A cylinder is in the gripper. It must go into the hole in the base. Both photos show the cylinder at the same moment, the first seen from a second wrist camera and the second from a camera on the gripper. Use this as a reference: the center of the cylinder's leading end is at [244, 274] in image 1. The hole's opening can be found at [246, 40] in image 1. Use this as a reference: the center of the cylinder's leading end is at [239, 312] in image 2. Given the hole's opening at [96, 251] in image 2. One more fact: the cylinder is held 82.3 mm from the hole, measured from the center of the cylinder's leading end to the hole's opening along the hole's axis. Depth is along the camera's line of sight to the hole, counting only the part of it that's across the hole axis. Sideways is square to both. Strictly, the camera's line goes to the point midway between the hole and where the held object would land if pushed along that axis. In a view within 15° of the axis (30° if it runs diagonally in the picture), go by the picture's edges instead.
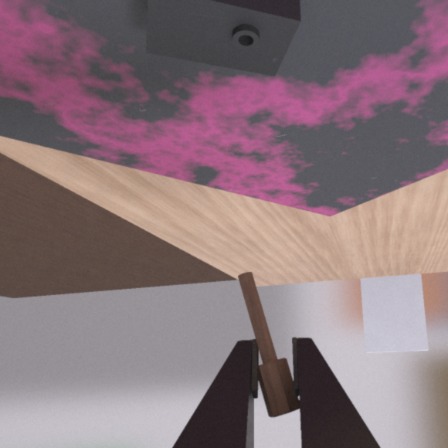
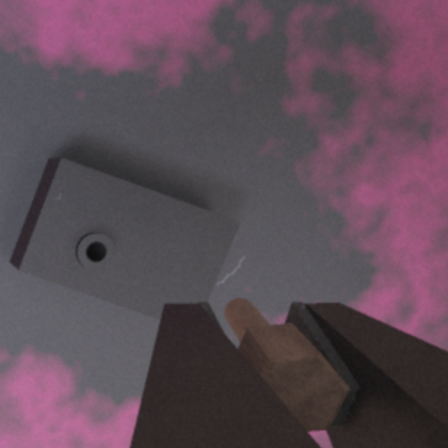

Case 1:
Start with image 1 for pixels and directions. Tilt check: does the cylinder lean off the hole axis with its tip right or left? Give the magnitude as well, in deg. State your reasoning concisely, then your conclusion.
Tip at [244, 274]
30 mm back along its center line: [272, 369]
If it were straight, that would be at [246, 373]
The difference has a component of 25.6 px right
At about 3.4 px/mm, that's 25.6 / 3.4 = 7.5 mm
Its back end leans asin(7.5 / 30) = 14° that way, so its tip points left
So: left, 14°
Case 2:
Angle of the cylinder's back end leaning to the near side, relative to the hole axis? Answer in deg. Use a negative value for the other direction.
3
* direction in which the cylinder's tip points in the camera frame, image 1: [-0.29, -0.93, 0.21]
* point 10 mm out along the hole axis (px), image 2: [106, 256]
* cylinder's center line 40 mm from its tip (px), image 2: [293, 387]
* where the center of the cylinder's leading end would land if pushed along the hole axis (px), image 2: [103, 252]
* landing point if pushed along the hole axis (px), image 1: [240, 40]
